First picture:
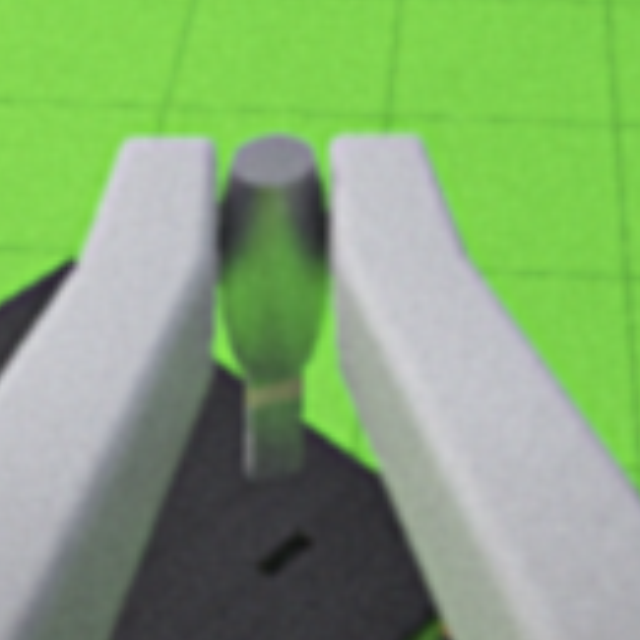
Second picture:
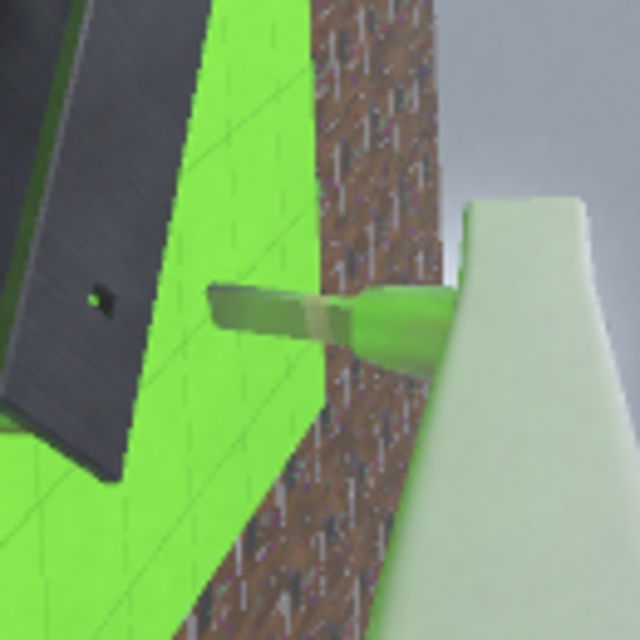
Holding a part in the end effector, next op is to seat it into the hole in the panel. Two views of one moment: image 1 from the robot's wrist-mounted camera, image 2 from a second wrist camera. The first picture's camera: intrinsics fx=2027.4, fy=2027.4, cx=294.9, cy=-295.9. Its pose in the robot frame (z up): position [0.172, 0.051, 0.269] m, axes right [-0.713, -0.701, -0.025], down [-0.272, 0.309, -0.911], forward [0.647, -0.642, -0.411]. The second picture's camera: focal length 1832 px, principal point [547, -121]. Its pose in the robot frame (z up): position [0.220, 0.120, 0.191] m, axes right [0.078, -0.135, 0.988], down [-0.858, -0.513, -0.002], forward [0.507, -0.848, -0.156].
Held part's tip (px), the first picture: [275, 471]
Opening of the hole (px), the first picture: [285, 553]
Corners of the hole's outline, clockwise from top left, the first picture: [256, 565], [299, 530], [314, 541], [271, 576]
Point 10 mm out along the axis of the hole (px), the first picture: [282, 470]
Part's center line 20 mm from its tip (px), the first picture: [274, 314]
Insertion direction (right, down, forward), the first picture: [0.03, 0.91, 0.41]
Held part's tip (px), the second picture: [211, 304]
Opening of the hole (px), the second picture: [104, 300]
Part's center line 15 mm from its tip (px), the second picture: [361, 323]
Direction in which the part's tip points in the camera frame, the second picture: [-0.96, -0.05, 0.27]
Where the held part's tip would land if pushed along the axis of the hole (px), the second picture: [99, 300]
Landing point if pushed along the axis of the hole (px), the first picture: [278, 563]
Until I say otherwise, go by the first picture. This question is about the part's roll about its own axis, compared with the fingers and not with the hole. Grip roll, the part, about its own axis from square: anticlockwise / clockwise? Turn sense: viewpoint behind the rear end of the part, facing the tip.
Anticlockwise
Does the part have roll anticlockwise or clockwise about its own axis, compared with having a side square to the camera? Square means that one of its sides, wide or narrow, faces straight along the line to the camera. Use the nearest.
Anticlockwise
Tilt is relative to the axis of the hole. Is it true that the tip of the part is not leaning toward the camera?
Yes
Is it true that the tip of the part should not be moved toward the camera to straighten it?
No
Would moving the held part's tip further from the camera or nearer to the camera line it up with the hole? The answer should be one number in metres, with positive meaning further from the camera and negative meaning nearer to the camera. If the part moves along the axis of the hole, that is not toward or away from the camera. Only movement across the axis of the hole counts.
0.0011
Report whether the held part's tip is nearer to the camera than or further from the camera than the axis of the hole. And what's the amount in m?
Nearer, 0.0011 m
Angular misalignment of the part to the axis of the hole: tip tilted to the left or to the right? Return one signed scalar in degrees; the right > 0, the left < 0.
-1
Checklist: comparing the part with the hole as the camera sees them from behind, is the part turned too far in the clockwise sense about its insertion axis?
Yes
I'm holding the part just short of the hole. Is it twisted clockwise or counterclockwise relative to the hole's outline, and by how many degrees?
Clockwise, 28 degrees.
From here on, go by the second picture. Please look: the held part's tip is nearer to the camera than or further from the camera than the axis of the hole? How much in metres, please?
Nearer, 0.0013 m
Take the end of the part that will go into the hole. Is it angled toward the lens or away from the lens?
Away from the lens
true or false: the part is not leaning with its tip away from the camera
false
